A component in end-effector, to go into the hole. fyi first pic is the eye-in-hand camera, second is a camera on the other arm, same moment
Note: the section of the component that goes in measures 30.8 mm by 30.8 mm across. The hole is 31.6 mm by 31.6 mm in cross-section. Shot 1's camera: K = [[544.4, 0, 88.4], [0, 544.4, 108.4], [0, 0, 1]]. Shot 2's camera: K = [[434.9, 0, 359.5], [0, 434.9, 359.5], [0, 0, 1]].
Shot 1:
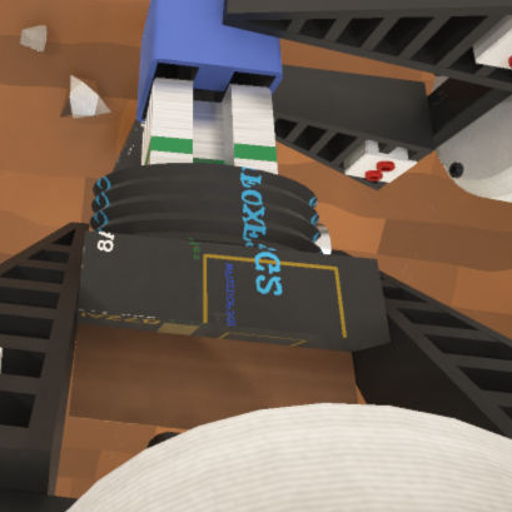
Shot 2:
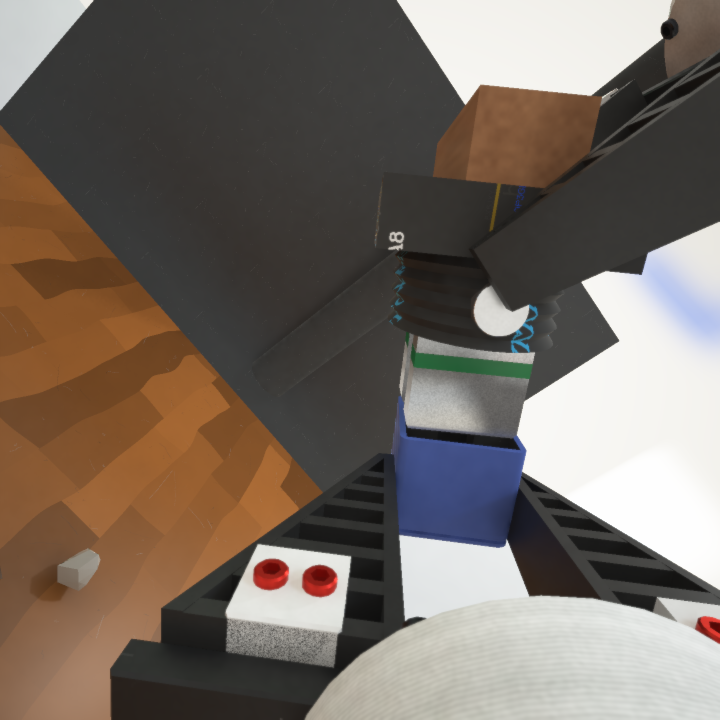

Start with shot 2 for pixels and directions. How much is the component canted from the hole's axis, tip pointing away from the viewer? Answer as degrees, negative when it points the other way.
0
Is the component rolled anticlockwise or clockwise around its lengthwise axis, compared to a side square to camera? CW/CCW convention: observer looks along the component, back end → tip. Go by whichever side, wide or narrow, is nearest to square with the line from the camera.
Anticlockwise
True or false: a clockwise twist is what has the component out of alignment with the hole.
False
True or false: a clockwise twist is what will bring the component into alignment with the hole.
True
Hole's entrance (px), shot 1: (203, 99)
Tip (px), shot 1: (201, 109)
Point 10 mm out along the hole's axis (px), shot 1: (203, 130)
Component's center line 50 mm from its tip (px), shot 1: (202, 286)
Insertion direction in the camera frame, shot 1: [0.11, -0.86, 0.50]
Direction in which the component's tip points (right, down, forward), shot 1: [0.10, -0.86, 0.50]
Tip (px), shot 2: (451, 412)
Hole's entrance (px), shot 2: (455, 420)
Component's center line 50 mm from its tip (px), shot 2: (478, 247)
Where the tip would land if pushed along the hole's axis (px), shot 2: (449, 419)
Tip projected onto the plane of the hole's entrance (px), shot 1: (201, 102)
